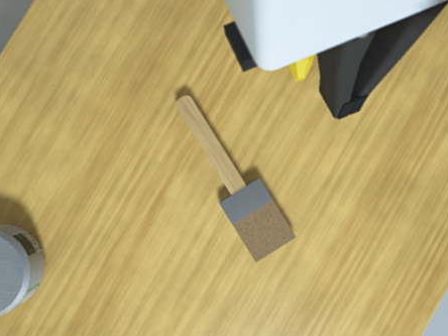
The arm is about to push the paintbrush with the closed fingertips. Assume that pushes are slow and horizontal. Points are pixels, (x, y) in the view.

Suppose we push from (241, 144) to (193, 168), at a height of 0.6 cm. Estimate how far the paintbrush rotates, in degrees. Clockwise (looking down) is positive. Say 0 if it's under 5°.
-30
